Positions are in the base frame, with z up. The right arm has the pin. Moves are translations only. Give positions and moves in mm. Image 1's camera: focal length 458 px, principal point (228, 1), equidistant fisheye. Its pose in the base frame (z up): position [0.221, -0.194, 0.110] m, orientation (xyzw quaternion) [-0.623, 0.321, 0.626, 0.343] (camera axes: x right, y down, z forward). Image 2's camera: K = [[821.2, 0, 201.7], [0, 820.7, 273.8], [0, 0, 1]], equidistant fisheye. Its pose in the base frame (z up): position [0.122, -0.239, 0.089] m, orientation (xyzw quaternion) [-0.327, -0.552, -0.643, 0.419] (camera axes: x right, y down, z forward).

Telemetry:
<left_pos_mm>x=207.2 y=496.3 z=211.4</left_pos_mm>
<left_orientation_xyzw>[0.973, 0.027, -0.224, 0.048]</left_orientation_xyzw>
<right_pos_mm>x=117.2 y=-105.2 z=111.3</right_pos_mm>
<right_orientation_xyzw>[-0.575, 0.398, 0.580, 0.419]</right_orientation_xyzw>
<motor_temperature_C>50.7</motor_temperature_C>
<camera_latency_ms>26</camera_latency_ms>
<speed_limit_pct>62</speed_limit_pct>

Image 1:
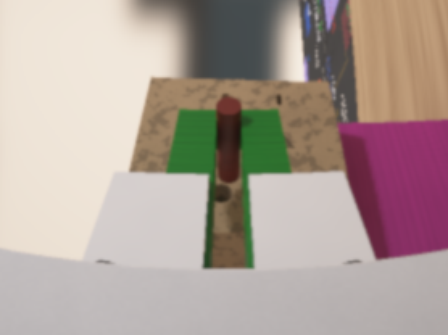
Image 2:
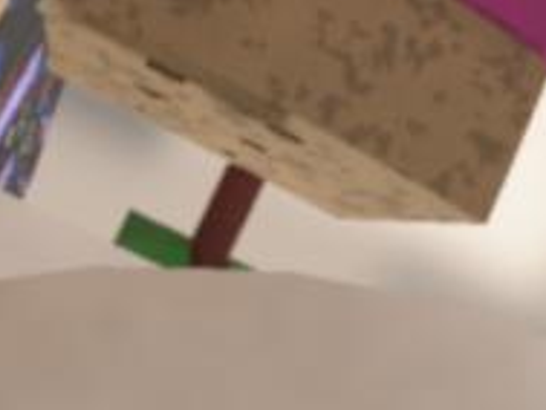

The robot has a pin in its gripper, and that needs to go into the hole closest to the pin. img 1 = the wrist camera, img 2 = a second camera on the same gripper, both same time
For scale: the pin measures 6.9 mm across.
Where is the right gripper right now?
x=117.2 y=-105.2 z=111.3

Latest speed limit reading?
62%

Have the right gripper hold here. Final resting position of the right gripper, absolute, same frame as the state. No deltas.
x=117.2 y=-105.2 z=111.3
